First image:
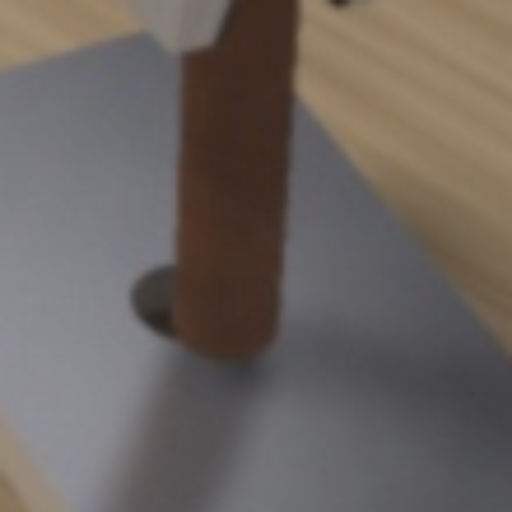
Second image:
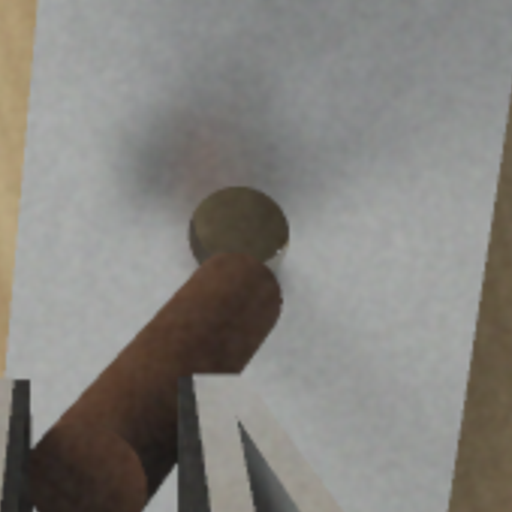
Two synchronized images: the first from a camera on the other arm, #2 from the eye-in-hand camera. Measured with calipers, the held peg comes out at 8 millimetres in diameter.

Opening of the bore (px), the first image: (185, 303)
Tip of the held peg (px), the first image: (226, 321)
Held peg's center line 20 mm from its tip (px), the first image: (234, 143)
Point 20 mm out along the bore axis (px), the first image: (227, 117)
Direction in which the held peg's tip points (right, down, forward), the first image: [0.15, 0.65, 0.75]
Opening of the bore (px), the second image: (238, 235)
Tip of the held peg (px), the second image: (235, 298)
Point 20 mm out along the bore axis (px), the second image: (219, 306)
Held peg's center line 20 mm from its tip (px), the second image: (177, 369)
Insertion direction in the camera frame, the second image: [0.13, -0.26, 0.96]
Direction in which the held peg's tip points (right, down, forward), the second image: [0.27, -0.23, 0.94]
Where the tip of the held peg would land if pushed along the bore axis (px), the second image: (237, 290)
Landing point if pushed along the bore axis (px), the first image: (220, 343)

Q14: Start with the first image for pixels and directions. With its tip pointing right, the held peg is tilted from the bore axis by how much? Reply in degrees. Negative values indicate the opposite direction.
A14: 6.7

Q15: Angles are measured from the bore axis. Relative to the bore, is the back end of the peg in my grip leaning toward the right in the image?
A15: No

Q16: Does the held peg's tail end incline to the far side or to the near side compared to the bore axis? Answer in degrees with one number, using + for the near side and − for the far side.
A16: 4.7

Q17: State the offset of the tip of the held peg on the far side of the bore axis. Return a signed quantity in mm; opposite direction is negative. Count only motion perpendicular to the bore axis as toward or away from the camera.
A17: -3.4

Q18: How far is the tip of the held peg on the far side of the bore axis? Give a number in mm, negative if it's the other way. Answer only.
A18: -3.4

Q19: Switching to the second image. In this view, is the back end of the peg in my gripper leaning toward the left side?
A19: Yes

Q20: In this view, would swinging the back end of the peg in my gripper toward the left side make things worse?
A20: Yes
